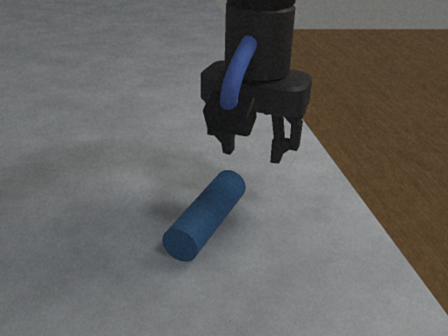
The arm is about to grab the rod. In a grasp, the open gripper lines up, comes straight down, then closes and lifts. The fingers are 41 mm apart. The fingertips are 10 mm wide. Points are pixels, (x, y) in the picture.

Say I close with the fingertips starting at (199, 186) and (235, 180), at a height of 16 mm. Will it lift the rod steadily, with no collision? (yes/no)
no
